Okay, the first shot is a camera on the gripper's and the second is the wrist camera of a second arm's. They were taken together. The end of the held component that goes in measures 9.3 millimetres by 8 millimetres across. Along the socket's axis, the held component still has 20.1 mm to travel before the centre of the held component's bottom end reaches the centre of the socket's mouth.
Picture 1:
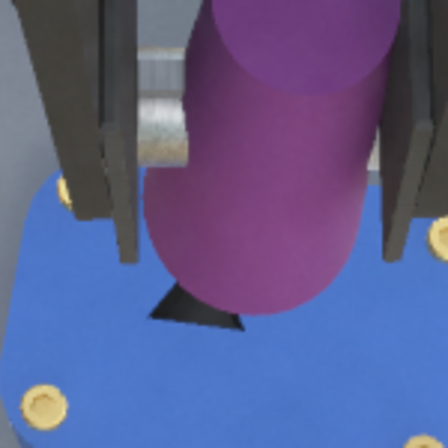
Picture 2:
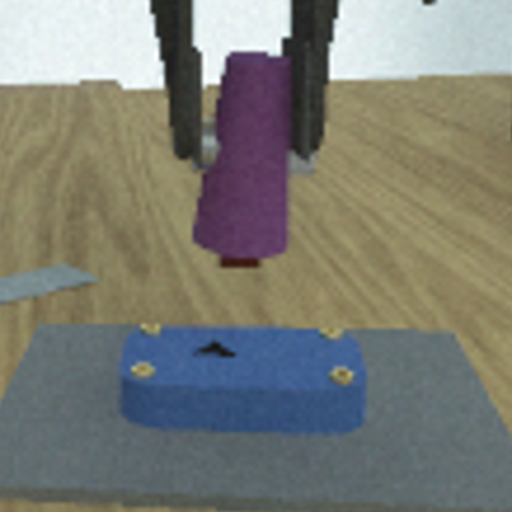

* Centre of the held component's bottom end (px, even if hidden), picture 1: [247, 220]
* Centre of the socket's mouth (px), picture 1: [199, 297]
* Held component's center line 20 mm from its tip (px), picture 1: [269, 137]
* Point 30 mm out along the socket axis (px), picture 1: [194, 168]
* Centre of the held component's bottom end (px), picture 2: [236, 263]
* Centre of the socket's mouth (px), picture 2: [213, 350]
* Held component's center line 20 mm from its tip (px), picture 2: [246, 174]
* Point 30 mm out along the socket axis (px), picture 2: [214, 219]
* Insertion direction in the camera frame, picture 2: [0.05, 0.96, 0.27]
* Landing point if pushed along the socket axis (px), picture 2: [236, 350]
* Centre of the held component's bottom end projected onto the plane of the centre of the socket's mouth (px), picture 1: [244, 301]

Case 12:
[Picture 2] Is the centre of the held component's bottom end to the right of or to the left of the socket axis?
Right

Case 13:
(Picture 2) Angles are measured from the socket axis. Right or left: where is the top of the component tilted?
right

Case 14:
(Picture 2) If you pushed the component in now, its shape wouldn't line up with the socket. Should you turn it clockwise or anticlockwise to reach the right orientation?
Turn it clockwise.

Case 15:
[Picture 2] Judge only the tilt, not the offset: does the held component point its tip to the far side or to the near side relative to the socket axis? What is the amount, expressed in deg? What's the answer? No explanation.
Far side, 4.3°

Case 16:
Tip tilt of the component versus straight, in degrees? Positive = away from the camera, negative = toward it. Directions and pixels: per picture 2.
+4.3°

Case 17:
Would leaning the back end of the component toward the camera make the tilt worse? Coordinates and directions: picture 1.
Yes
